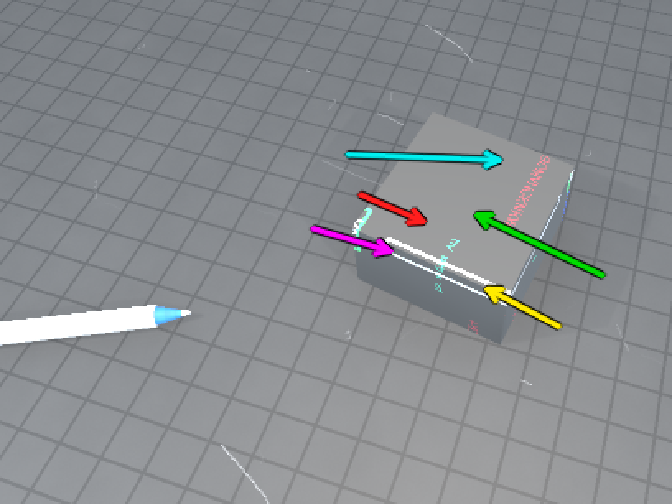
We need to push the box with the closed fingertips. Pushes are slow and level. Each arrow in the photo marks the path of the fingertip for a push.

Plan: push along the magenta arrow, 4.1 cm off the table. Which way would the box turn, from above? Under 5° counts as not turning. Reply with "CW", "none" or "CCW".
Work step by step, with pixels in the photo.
The push goes from (313, 228) to (389, 251).
In the photo, it goes mostly right.
The center of mass is at (465, 223). Projected to the push's height, it's at (466, 202).
The push's line passes below the center of mass.
Pushing right, below the center of mass, turns it counterclockwise.
Answer: CCW
